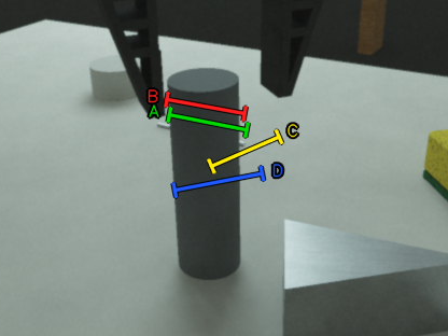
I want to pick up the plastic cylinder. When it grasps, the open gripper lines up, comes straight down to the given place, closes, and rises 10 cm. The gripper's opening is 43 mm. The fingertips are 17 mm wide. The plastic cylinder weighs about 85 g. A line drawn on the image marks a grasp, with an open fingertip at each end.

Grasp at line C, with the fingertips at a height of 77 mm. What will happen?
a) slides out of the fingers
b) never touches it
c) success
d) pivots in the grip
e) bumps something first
b
